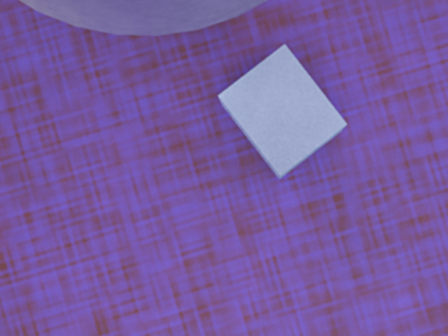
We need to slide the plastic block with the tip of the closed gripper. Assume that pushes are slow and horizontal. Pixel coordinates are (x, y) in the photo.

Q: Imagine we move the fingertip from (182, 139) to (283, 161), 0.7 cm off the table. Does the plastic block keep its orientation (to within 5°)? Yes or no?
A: No
